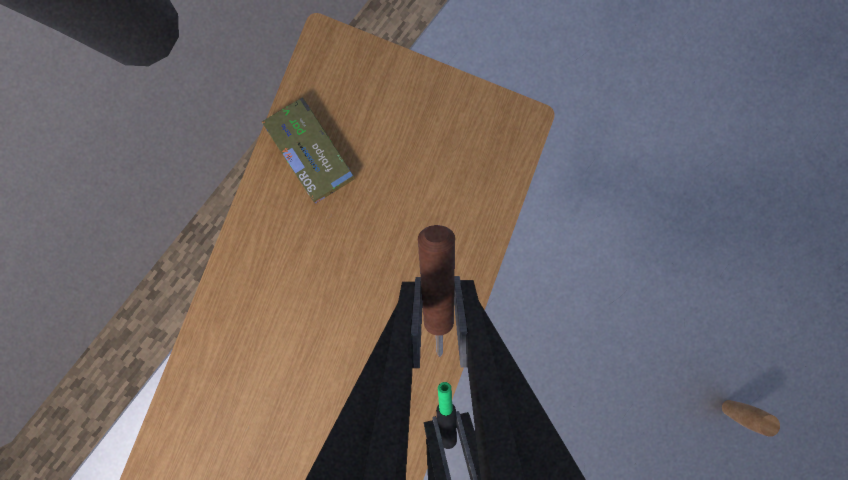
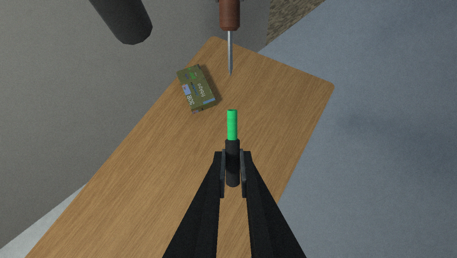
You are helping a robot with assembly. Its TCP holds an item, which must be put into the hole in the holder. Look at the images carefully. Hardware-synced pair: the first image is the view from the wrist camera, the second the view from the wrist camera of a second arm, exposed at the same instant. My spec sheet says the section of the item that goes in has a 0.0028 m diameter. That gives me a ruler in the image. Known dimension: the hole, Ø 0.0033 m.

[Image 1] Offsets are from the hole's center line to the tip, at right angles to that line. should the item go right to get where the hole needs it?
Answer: yes
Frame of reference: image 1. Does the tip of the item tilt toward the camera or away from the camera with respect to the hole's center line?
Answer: away
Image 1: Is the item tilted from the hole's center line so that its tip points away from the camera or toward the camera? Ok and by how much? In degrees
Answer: away, 7°
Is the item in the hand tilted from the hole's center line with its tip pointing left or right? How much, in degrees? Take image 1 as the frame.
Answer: left, 1°
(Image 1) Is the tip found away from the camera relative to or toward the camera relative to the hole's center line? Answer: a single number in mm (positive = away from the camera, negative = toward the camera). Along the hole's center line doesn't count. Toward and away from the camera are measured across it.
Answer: 2
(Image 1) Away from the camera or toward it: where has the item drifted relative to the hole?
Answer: Away from it
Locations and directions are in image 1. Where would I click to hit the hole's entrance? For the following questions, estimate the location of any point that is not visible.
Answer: (444, 387)
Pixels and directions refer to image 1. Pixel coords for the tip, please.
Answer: (439, 357)
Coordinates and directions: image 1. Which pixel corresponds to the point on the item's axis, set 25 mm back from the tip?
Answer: (438, 324)
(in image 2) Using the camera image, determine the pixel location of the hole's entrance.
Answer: (232, 110)
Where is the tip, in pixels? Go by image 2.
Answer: (230, 76)
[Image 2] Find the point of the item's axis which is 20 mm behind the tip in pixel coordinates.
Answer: (229, 39)
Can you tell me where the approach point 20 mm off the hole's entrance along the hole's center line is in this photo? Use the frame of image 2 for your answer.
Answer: (231, 75)
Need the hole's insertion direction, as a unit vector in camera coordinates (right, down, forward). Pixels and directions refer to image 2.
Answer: [0.02, 0.96, 0.27]
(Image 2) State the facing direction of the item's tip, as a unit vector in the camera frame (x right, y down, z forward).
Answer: [0.02, 0.92, 0.39]
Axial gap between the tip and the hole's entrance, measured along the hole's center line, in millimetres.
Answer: 20 mm
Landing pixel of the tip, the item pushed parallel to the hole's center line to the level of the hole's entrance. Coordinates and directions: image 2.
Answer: (230, 109)
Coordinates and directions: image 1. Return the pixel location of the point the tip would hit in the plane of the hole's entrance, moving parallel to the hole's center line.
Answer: (441, 383)
